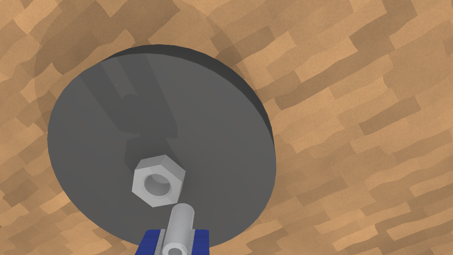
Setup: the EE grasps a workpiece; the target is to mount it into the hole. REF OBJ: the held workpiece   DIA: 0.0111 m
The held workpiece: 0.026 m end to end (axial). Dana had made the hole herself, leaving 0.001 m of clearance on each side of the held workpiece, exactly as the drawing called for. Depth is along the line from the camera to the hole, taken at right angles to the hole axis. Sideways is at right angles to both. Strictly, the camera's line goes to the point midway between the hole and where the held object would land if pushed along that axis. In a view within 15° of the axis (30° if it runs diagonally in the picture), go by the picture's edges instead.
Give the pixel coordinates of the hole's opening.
(156,186)
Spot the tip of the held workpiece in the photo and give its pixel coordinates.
(183,212)
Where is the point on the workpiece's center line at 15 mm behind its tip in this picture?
(178,234)
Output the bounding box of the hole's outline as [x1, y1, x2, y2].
[143, 175, 169, 197]
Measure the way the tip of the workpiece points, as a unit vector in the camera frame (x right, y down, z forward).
[0.00, -0.41, 0.91]
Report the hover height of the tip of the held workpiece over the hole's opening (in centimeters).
0.49
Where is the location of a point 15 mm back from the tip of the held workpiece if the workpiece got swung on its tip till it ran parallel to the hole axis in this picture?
(176,235)
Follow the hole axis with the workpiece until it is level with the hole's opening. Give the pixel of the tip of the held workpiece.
(185,205)
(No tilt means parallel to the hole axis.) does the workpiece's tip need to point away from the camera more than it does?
no
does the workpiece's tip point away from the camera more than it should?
yes
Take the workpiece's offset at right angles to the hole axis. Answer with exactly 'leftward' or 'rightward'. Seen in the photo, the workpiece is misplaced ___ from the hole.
rightward
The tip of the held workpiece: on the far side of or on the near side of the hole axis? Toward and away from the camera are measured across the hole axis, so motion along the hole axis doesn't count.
far side
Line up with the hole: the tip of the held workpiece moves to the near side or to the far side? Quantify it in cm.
0.53 cm to the near side
